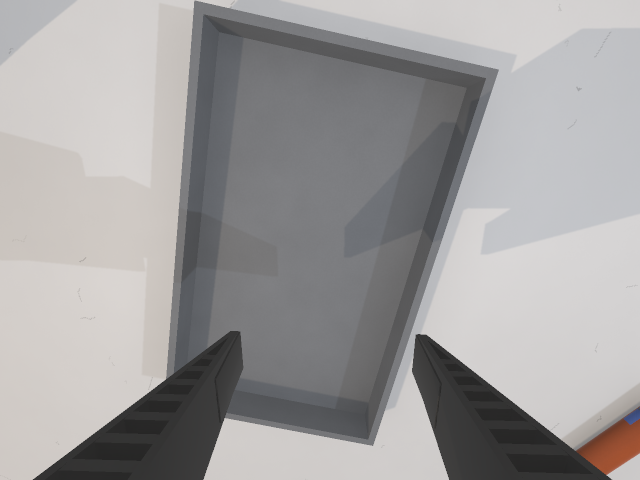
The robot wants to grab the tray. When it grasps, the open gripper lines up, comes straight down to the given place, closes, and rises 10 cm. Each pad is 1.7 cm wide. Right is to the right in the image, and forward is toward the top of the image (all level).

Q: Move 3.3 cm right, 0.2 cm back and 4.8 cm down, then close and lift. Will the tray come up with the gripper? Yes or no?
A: Yes

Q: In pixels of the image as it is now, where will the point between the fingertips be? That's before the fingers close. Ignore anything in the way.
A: [389, 300]

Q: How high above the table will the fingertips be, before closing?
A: 1.2 cm
